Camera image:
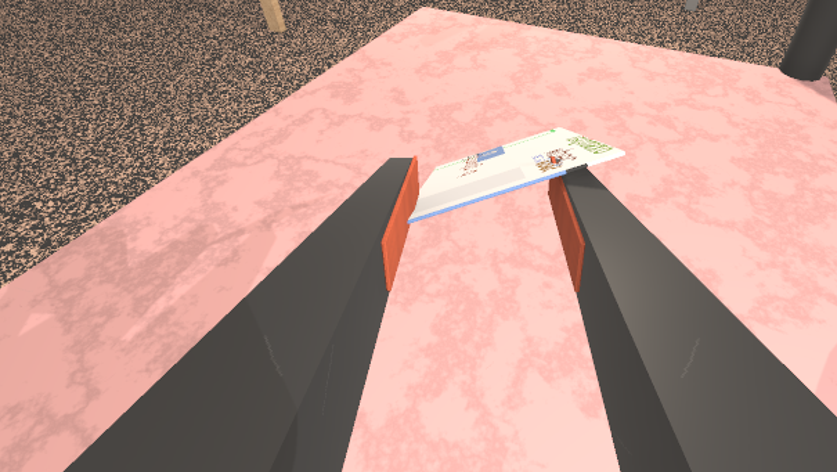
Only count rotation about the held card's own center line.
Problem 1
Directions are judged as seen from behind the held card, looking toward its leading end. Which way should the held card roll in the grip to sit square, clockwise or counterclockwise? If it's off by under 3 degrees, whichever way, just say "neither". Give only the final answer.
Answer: clockwise
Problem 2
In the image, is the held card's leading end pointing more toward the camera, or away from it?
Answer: away
